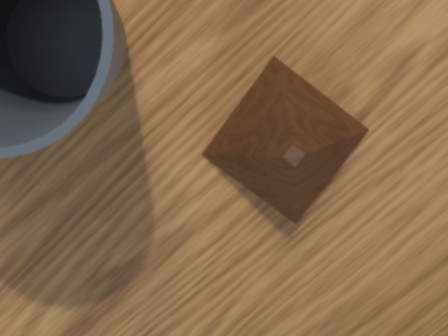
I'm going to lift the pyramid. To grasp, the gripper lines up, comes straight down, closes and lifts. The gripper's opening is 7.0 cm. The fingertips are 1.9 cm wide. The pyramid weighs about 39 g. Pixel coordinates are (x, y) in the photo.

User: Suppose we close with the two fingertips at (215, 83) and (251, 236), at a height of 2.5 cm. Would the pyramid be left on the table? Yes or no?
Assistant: Yes
